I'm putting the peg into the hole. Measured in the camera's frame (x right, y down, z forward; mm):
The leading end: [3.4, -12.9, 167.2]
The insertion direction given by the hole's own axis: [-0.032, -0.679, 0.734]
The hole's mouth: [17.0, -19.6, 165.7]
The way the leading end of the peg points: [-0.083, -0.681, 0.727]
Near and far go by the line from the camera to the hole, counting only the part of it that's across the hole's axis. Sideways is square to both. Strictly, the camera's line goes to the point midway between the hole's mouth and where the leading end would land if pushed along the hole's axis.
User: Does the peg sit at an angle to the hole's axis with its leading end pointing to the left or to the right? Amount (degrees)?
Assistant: 3° left
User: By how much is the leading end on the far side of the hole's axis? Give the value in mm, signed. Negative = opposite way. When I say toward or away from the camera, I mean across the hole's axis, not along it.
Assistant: 4.0
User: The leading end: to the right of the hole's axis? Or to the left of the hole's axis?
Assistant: left
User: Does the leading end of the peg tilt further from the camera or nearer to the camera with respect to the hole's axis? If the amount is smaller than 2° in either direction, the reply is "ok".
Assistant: ok
